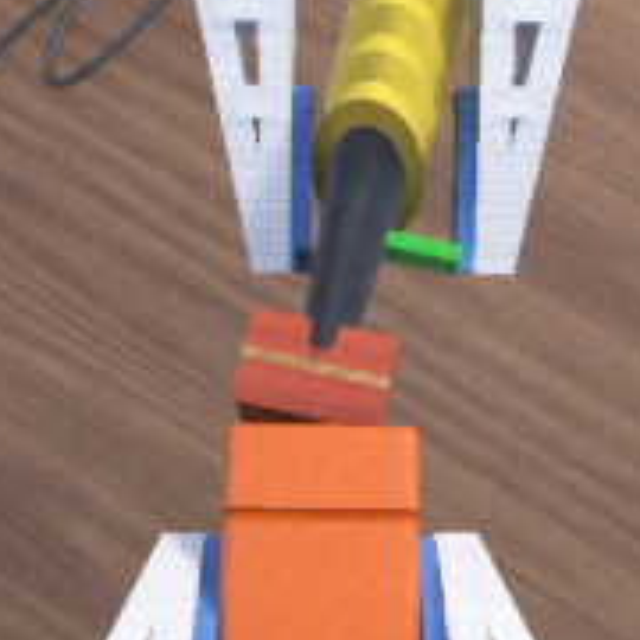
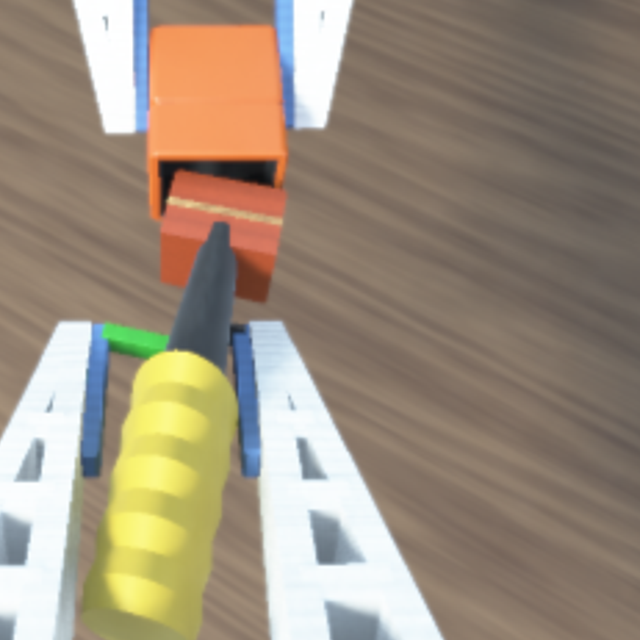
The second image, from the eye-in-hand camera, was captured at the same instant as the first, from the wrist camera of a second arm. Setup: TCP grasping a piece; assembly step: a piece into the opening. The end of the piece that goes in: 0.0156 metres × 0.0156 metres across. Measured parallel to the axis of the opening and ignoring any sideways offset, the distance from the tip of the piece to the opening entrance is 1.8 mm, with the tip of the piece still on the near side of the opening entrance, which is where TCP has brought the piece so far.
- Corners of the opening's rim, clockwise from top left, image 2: (160, 160), (275, 160), (266, 216), (162, 216)
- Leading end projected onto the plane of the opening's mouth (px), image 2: (228, 195)
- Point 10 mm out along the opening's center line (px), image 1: (323, 353)
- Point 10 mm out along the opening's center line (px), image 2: (218, 252)
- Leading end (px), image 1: (305, 430)
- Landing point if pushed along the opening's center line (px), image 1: (305, 446)
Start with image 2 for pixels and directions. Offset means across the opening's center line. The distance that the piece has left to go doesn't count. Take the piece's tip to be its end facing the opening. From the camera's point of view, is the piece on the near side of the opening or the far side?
The far side.
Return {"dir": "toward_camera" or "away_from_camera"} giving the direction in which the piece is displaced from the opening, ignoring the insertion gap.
{"dir": "away_from_camera"}
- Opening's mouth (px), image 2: (216, 189)
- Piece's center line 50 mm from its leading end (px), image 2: (149, 577)
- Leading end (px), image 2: (228, 206)
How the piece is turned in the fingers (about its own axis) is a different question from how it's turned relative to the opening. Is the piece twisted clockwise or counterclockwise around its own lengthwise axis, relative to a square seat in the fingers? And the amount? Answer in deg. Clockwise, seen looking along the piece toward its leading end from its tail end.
0.0°
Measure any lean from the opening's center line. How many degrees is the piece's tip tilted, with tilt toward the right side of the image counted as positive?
12.7°
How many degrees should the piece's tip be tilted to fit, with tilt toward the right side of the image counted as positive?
-12.7°
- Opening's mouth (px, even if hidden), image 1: (322, 443)
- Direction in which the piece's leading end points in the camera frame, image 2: [0.22, -0.80, 0.56]
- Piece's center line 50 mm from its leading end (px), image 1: (401, 37)
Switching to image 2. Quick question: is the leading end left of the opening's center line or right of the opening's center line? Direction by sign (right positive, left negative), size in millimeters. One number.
+1.7
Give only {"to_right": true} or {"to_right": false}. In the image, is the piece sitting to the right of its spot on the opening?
{"to_right": true}
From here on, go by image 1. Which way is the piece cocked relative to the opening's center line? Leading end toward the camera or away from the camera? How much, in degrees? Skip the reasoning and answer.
Away, 0.5°
